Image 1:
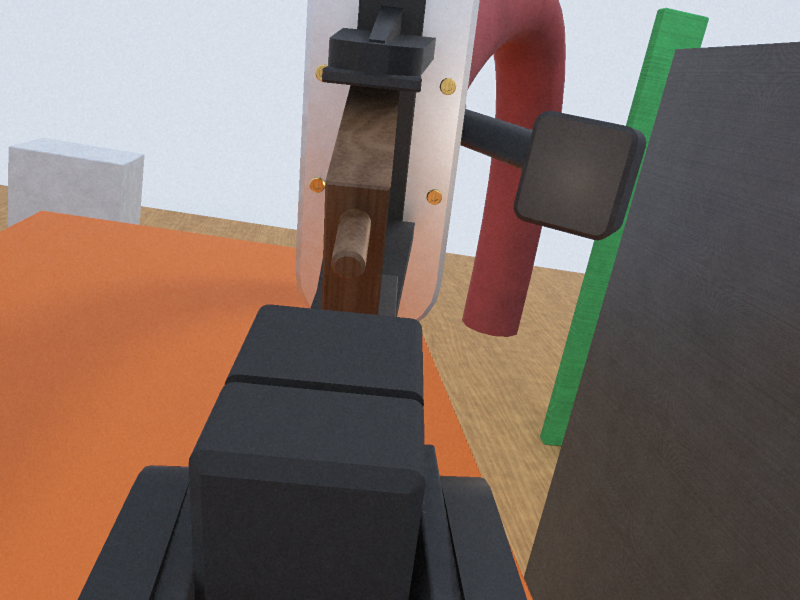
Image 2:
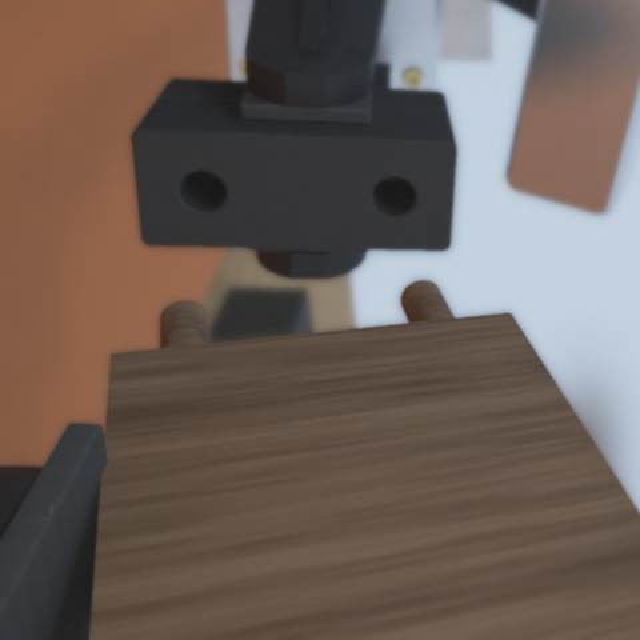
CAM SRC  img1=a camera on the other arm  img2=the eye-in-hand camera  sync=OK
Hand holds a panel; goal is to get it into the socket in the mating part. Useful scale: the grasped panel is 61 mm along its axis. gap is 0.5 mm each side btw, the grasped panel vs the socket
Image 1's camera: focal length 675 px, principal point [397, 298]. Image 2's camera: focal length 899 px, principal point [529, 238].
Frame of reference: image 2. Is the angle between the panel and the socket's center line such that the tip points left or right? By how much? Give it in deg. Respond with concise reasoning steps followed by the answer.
Tip at [307, 305]
30 mm back along its center line: [358, 487]
If it were straight, that would be at [282, 493]
The difference has a component of 74.4 px right
At about 12.43 px/mm, that's 74.4 / 12.43 = 6.0 mm
Its tail end leans asin(6.0 / 30) = 12° that way, so its tip points left
So: 12° left

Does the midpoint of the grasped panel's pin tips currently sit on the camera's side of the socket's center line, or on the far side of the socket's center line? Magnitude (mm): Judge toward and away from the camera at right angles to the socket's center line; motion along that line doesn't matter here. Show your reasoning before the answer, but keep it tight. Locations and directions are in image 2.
Image 2: tip at [307, 305], socket at [300, 195]
Image 1: tip at [343, 336], socket at [329, 472]
Let g be the gap along the axis, d the offset away from image 2's camera, and s the offset to the right in image 2
s ≈ 2.9 mm
In image 2 it looks 11.8 mm out along the axis: 0.4 g + 0.91 d - 0.03 s = 11.8
In image 1 it looks 20.0 mm out along the axis: 0.65 g - 0.17 d + 0.74 s = 20.0
Solving: g = 27.7 mm, d = 0.9 mm
So: 0.9 mm to the far side
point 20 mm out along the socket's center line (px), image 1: [345, 379]
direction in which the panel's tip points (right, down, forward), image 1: [-0.04, 0.60, -0.80]
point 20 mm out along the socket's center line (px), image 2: [287, 263]
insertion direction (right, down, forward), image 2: [-0.15, -0.44, 0.88]
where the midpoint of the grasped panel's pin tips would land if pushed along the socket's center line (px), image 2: [320, 203]
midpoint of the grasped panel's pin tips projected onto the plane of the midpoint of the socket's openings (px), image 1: [320, 452]

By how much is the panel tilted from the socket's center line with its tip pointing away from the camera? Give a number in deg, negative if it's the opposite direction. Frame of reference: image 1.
11

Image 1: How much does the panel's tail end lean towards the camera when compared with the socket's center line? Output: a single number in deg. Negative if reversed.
11
